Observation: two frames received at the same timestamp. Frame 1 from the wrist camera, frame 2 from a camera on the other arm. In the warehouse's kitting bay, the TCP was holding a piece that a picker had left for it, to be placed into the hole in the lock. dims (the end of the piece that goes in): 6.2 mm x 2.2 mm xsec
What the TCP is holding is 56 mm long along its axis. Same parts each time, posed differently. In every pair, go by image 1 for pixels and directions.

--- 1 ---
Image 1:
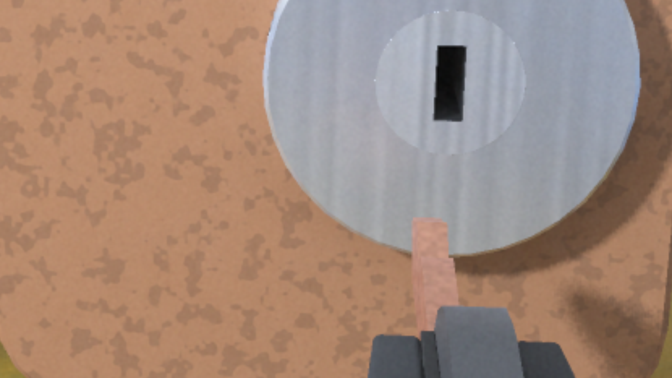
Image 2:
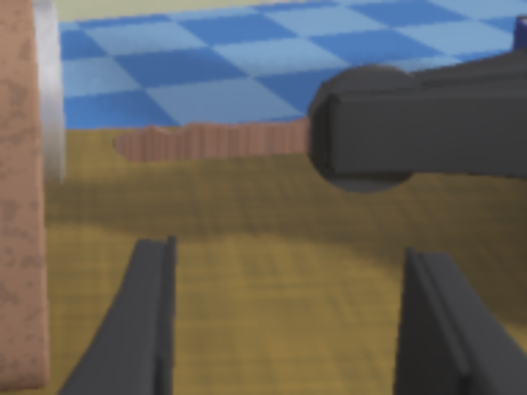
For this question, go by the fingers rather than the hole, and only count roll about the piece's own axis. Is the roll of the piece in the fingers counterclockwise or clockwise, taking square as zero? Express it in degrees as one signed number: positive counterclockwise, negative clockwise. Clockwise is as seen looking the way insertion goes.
0
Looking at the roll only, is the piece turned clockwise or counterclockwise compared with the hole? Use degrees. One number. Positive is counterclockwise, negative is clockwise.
0
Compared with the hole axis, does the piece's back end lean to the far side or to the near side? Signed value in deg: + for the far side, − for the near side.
0
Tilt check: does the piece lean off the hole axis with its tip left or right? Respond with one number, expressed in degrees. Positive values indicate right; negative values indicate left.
0
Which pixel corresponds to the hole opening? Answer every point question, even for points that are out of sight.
(449, 83)
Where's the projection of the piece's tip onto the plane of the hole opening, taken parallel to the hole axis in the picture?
(420, 189)

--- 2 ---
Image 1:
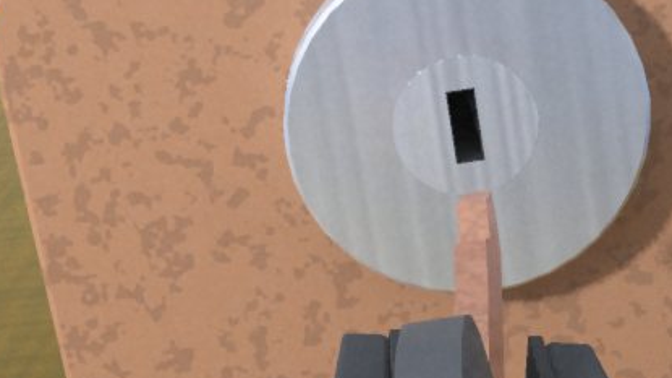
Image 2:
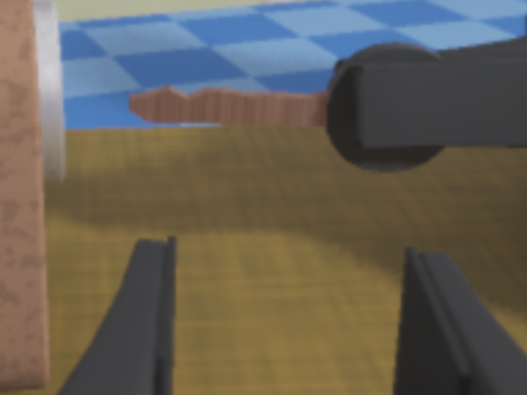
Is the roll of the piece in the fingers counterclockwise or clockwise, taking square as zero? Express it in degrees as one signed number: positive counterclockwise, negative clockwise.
15
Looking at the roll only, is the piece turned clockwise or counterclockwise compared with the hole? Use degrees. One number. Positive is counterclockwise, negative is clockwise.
3
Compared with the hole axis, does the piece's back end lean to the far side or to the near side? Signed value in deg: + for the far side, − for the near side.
2
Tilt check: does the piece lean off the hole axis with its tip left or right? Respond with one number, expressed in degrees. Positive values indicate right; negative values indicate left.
5
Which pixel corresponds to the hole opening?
(465, 126)
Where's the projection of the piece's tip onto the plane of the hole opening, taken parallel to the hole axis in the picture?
(467, 155)

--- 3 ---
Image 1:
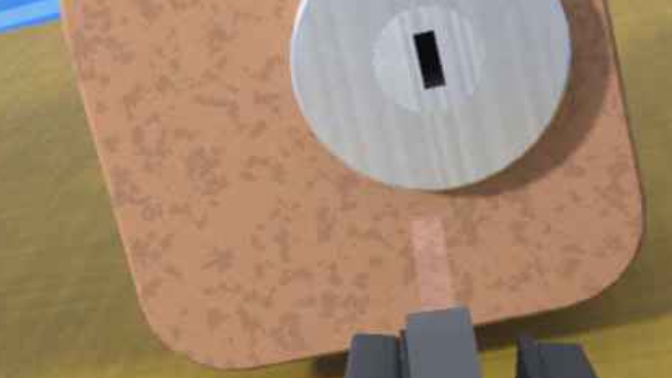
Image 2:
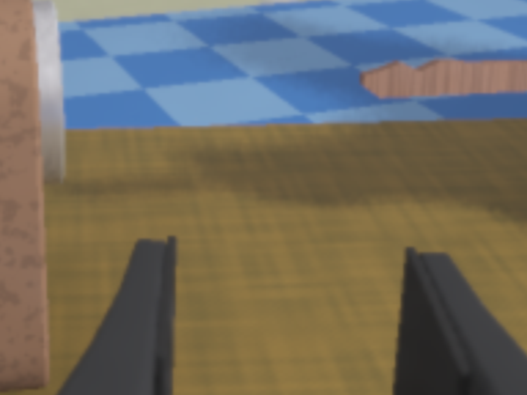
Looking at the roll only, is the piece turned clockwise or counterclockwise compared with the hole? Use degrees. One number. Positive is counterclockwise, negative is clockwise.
-4
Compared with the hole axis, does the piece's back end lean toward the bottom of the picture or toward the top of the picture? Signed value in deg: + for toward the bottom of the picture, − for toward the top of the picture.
0
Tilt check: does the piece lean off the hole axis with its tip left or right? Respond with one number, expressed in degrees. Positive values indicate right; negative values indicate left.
0
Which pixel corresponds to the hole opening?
(429, 59)
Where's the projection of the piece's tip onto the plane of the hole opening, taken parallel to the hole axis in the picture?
(404, 63)

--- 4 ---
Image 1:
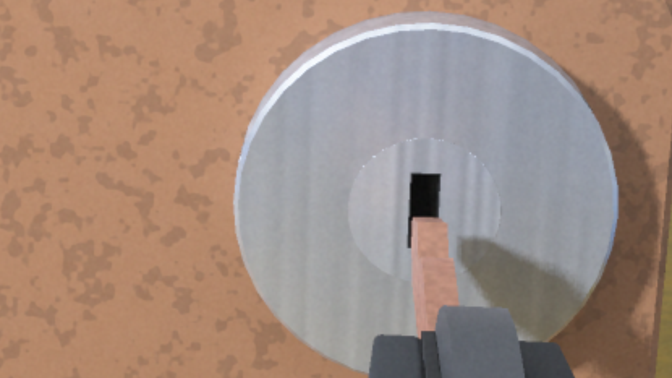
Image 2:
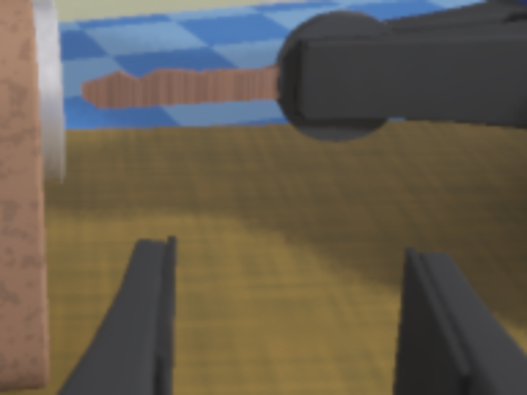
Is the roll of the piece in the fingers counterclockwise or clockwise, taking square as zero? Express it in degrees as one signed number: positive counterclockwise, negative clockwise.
0
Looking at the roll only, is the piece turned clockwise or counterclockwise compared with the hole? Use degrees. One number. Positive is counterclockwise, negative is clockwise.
0
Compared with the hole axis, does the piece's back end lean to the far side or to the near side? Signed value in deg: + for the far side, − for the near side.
0
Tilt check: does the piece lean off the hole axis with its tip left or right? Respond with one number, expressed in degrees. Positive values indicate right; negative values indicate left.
0
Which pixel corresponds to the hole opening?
(423, 211)
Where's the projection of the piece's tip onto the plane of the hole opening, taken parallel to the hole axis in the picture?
(423, 211)

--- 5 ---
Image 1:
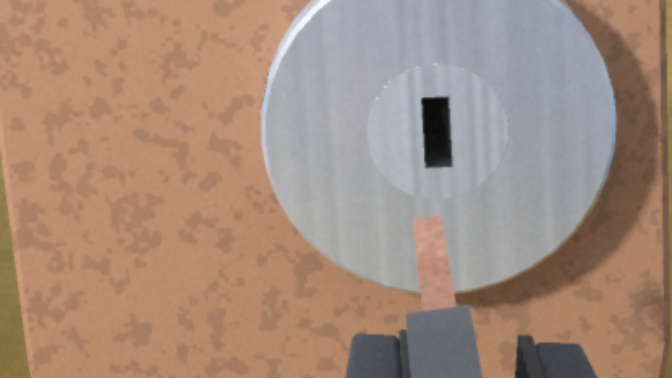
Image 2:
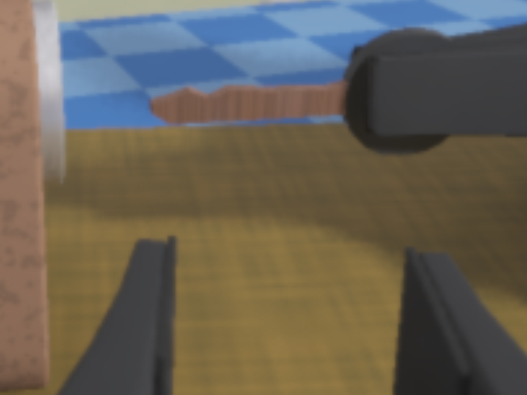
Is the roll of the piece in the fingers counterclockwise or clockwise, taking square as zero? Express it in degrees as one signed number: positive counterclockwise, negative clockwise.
11
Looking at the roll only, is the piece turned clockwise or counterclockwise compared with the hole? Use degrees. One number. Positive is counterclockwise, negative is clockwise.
5
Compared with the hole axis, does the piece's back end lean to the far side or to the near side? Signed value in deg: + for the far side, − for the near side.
0
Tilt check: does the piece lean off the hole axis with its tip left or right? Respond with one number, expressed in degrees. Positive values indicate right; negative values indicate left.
0
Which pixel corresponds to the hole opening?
(436, 132)
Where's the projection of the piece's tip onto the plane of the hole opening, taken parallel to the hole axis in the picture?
(419, 165)
